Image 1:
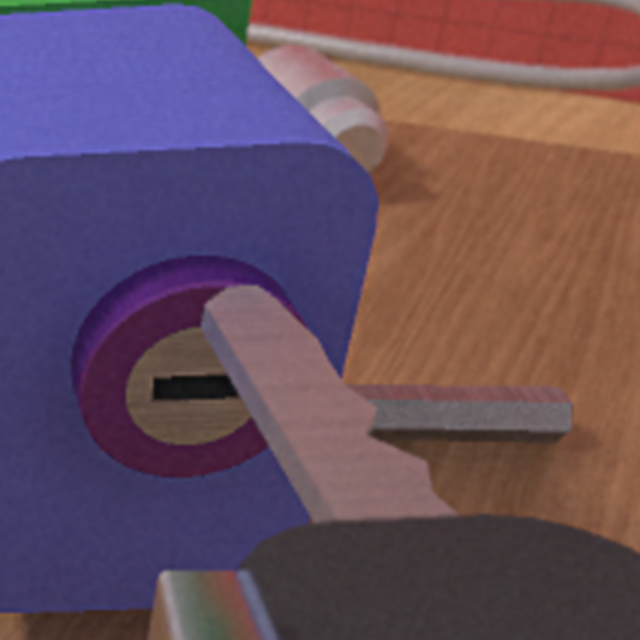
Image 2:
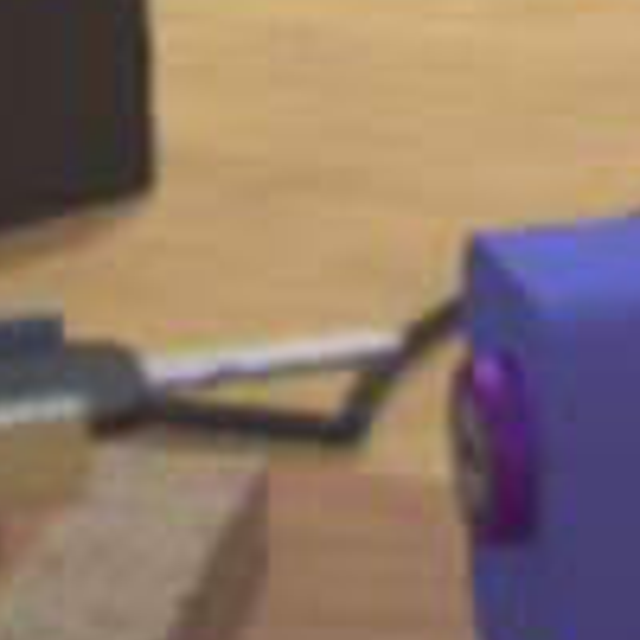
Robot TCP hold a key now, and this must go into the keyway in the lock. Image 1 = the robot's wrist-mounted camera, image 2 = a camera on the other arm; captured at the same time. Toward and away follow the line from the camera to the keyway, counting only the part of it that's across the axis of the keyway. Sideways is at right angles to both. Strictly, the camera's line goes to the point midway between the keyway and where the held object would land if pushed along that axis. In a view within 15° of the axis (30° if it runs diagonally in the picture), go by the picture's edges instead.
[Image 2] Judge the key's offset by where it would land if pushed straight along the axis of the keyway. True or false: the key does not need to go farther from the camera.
False
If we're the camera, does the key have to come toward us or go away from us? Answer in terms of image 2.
away from us
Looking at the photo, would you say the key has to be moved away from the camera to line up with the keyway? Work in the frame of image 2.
Yes
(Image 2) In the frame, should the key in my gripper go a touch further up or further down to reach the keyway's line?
down
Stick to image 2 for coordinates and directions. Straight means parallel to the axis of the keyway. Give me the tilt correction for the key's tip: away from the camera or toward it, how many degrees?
Toward the camera, 2°
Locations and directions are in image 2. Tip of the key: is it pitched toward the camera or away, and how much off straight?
Away, 2°
